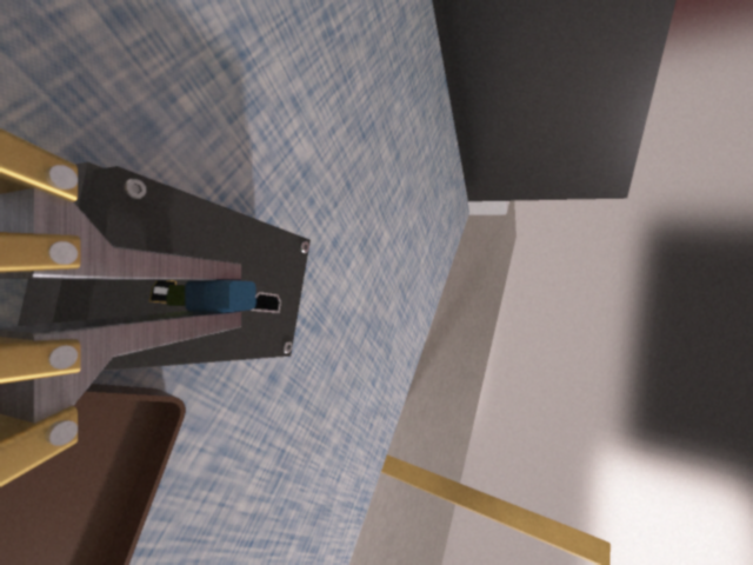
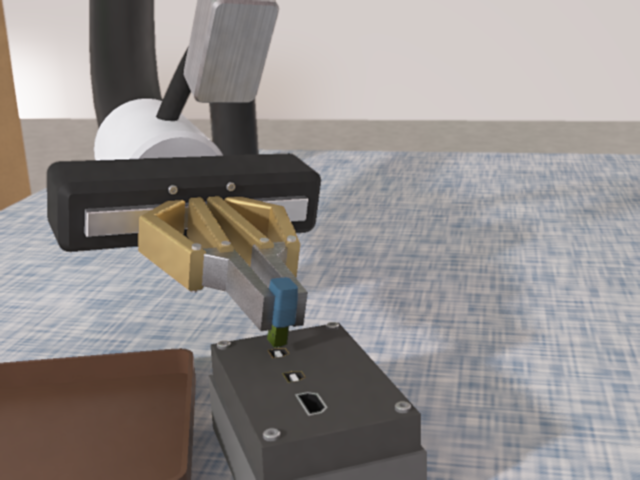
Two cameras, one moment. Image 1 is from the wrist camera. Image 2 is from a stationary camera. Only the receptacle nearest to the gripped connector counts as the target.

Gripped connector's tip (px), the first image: (176, 294)
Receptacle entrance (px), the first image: (164, 291)
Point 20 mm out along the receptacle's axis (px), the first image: (197, 297)
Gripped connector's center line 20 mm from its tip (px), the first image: (218, 295)
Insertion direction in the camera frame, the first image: [-0.87, -0.10, 0.49]
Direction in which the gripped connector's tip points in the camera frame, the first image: [-0.93, 0.00, 0.37]
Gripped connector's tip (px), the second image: (277, 342)
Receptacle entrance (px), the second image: (278, 352)
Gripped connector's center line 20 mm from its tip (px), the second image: (281, 304)
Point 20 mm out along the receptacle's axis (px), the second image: (276, 313)
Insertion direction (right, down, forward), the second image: [0.03, 0.95, 0.32]
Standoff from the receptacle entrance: 5.6 mm
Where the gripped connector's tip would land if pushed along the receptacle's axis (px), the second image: (278, 353)
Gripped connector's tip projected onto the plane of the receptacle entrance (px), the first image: (167, 293)
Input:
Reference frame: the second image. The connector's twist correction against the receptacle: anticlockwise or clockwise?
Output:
The twist correction is clockwise.
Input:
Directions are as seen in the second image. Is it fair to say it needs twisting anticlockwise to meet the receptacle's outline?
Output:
No
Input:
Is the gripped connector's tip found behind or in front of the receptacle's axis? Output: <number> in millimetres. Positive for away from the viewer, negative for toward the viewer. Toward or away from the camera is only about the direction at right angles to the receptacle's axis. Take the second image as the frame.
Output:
-1.2
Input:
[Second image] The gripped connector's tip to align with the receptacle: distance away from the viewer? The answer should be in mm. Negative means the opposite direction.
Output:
1.2
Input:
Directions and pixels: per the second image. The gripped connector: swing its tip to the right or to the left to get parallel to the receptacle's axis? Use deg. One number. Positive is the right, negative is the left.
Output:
8
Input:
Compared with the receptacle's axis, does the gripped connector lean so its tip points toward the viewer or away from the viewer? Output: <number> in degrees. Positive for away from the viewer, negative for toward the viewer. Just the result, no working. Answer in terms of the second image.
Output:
5
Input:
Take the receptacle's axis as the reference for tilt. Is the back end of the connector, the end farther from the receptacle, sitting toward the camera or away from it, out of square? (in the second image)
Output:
Toward the camera
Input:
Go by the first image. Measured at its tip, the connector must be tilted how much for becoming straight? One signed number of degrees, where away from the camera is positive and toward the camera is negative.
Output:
+7°
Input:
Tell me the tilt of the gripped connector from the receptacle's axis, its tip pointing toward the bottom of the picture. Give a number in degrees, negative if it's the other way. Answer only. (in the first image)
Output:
7
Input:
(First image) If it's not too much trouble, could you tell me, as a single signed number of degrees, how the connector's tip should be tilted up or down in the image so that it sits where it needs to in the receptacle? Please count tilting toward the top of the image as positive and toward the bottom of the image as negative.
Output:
+7°
